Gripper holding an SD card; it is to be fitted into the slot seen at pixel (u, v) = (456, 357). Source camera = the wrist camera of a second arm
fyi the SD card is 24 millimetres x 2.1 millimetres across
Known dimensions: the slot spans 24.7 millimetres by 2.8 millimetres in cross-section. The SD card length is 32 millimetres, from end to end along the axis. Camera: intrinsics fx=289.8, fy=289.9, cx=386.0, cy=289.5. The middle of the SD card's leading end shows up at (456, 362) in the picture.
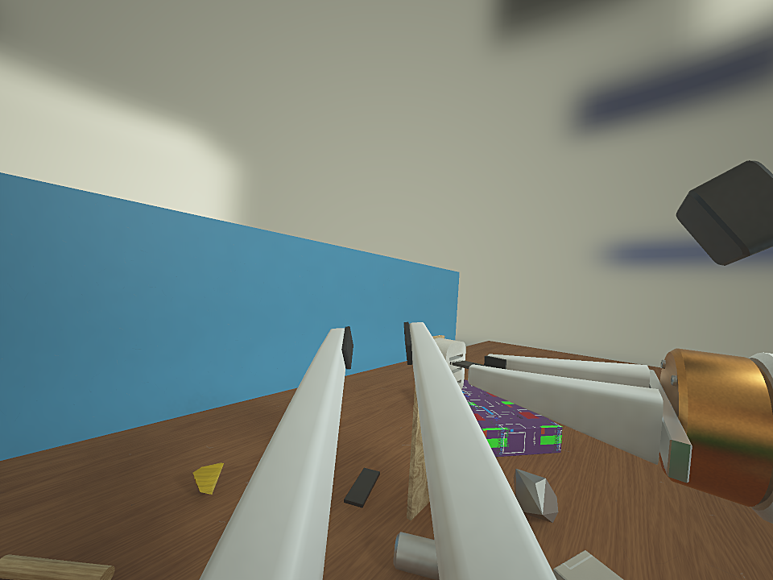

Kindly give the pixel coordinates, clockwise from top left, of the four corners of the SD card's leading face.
(449, 361), (462, 360), (462, 362), (449, 364)
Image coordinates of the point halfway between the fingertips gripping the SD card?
(478, 367)
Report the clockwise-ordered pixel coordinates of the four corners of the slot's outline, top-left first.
(449, 357), (462, 353), (462, 357), (449, 361)
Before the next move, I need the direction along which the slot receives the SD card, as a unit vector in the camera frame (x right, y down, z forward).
[-0.77, -0.04, 0.63]
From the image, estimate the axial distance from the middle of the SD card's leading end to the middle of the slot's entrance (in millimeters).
6
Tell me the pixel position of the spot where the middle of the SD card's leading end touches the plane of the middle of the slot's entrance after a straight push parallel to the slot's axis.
(449, 360)
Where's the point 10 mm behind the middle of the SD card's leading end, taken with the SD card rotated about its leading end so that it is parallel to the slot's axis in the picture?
(468, 364)
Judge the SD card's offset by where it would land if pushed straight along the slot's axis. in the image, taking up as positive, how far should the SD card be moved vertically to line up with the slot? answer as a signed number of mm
+4 mm
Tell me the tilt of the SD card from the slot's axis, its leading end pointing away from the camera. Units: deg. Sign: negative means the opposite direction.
-2
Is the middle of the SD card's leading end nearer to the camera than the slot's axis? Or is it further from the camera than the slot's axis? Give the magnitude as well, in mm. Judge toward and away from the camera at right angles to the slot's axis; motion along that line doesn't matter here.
11 mm nearer
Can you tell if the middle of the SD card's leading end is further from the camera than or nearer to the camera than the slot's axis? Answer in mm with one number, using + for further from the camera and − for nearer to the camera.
-11
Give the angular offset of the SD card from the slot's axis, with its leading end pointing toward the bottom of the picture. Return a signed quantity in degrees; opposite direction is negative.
0
